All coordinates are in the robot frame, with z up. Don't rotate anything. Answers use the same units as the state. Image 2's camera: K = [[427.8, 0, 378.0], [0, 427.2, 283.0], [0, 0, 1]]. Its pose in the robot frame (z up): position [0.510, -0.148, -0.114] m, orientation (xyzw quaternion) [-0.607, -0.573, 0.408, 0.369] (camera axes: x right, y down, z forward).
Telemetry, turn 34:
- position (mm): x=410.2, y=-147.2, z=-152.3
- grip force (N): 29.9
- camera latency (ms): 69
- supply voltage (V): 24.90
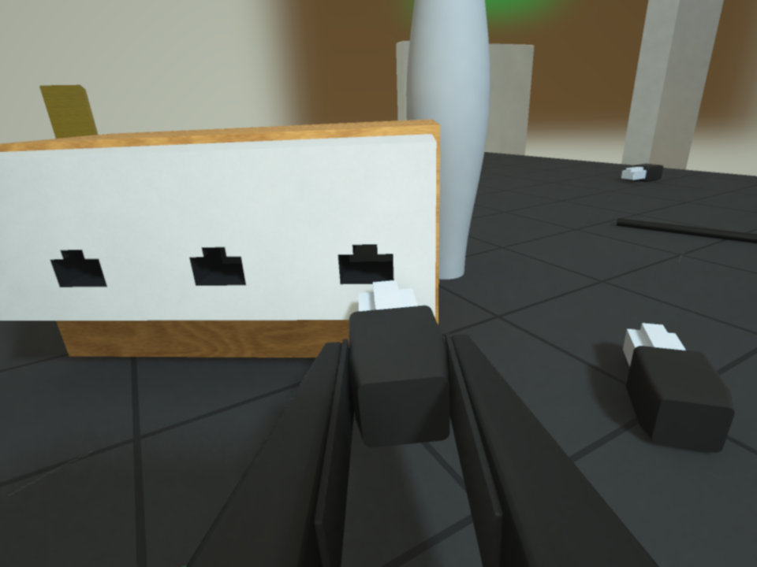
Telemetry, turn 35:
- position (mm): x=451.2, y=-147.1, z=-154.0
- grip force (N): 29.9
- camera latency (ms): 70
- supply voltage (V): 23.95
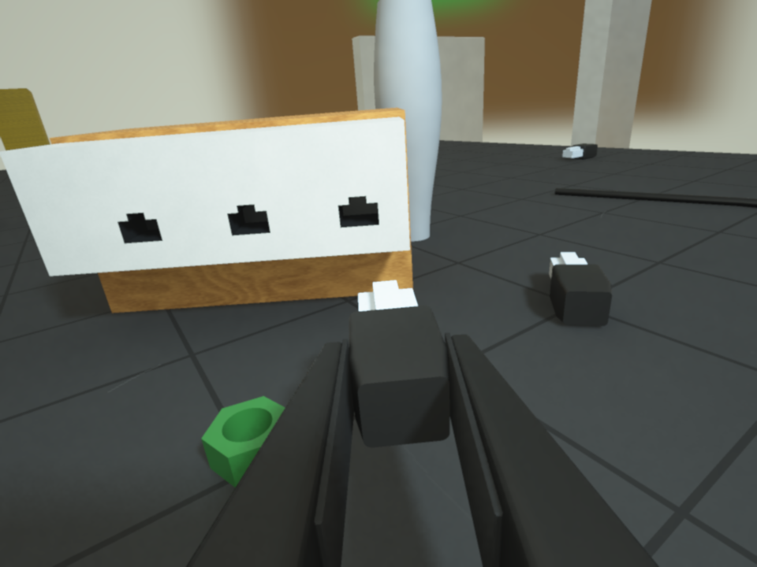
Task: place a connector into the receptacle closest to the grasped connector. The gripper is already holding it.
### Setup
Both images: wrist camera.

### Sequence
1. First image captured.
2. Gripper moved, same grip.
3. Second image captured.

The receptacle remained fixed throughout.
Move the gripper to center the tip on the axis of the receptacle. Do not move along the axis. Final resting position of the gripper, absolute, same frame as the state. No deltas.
x=451.2, y=-153.6, z=-144.6
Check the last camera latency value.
70 ms
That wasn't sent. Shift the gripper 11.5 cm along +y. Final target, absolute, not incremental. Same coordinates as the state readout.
x=451.2, y=-32.1, z=-154.0
